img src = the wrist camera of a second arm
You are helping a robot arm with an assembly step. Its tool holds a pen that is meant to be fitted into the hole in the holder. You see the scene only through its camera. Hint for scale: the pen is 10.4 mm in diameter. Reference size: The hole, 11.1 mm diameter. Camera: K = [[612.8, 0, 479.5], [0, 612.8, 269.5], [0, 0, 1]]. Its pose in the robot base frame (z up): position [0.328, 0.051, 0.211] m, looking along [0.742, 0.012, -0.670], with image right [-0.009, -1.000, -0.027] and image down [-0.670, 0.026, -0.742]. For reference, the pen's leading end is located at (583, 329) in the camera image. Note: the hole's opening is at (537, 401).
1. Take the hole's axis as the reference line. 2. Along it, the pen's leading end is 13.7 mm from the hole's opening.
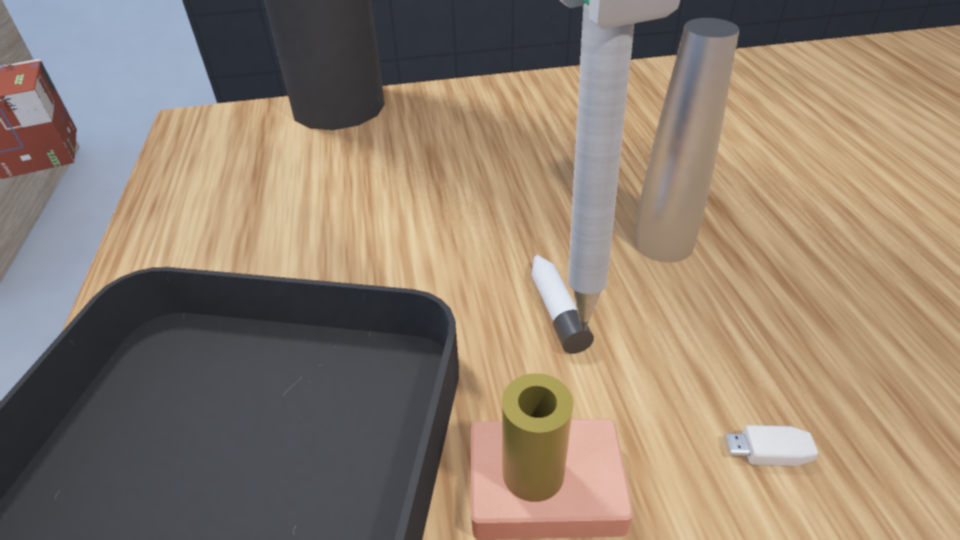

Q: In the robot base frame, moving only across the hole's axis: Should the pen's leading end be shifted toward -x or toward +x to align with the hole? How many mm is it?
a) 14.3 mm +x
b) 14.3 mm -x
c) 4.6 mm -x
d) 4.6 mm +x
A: b
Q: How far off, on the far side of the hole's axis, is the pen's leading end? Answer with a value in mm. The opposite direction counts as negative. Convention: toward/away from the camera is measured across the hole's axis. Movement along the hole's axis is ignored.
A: 16.6
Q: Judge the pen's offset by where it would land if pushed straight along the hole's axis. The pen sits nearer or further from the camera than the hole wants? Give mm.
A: Further, 16.6 mm.
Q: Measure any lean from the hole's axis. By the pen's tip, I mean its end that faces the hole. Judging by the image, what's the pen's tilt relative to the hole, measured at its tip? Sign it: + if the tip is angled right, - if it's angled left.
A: 2°
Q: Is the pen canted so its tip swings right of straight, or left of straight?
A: Right
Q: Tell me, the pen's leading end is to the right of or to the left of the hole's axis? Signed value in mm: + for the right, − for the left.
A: 11.0
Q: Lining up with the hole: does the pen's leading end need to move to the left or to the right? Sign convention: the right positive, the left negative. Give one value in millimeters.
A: -11.0
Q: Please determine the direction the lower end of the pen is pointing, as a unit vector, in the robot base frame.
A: [-0.11, -0.01, -0.99]
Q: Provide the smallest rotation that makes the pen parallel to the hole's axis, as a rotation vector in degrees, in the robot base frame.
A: [1, -6, 0]
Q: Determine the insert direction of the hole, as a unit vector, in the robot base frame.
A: [0.00, 0.00, -1.00]
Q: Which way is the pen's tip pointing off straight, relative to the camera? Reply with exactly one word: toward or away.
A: toward
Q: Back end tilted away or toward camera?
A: away
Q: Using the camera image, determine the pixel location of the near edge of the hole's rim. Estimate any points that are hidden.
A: (535, 418)
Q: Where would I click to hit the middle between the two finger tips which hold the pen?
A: (613, 10)
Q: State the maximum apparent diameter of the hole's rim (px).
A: 39 px
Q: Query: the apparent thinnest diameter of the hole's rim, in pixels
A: 32 px
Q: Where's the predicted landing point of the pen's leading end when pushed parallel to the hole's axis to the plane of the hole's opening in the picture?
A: (579, 360)
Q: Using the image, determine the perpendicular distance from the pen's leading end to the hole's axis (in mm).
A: 19.9 mm
